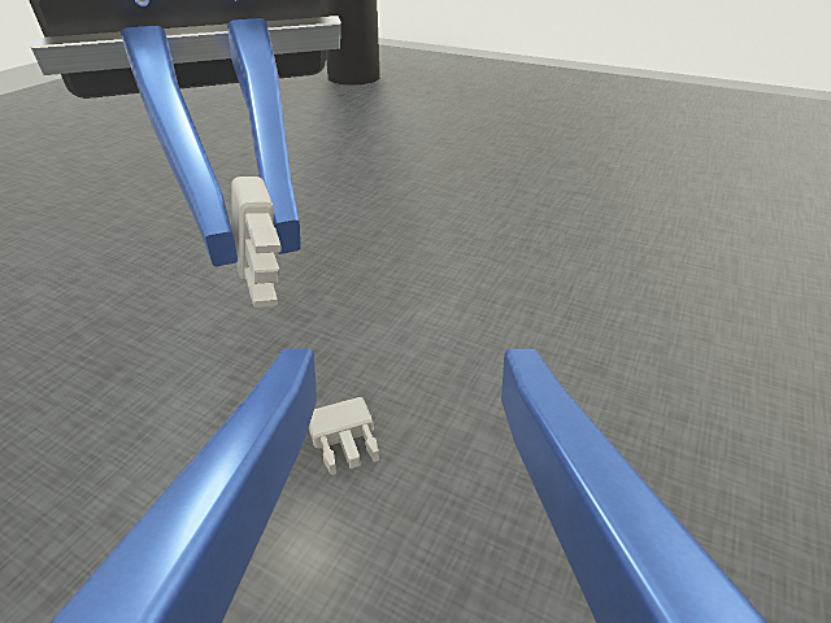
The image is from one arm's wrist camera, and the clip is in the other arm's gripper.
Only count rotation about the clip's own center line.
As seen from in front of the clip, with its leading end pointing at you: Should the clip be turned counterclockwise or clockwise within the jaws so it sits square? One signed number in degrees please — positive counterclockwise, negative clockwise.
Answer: 9.6

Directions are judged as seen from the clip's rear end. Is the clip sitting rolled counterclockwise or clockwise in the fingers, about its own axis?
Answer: Counterclockwise

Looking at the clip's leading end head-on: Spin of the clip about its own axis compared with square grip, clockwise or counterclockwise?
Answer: Clockwise

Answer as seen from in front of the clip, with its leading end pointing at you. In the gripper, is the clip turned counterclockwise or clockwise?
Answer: Clockwise
